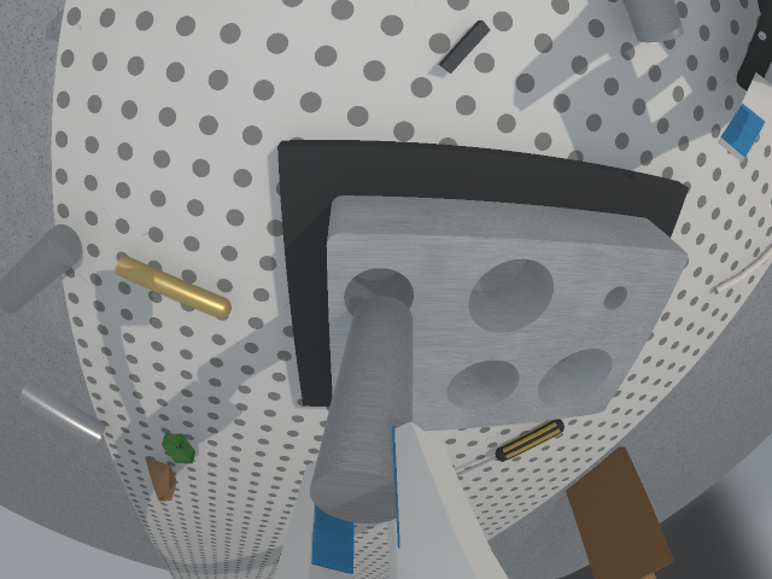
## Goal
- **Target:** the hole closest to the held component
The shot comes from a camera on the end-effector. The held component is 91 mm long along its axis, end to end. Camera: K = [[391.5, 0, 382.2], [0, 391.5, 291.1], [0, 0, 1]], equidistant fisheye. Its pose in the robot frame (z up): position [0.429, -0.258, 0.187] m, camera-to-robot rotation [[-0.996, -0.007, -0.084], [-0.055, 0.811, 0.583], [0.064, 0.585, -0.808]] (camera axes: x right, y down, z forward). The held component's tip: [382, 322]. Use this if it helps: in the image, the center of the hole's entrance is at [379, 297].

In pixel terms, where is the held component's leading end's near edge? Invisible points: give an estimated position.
[380, 295]
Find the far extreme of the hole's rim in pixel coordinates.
[381, 324]
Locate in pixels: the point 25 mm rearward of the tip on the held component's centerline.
[378, 355]
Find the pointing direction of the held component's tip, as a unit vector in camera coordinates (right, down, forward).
[0.07, -0.46, 0.89]
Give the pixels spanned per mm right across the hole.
2.3
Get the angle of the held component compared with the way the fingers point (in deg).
11
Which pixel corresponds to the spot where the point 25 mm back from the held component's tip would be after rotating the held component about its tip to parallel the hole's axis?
[386, 362]
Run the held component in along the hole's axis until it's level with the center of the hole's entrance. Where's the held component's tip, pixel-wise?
[382, 318]
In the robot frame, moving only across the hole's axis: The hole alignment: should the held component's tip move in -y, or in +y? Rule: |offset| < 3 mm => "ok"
-y
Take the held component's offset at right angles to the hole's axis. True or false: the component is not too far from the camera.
False
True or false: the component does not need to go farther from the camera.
True
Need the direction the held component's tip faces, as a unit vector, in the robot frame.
[-0.14, 0.14, -0.98]
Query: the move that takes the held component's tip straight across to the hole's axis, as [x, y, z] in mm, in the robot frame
[2.1, -11.6, 0.0]
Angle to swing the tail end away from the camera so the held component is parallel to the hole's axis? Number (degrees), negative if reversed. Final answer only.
9
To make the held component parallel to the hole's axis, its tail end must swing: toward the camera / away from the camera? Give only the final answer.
Away
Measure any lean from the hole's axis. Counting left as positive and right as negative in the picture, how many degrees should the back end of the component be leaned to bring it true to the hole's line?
-7°
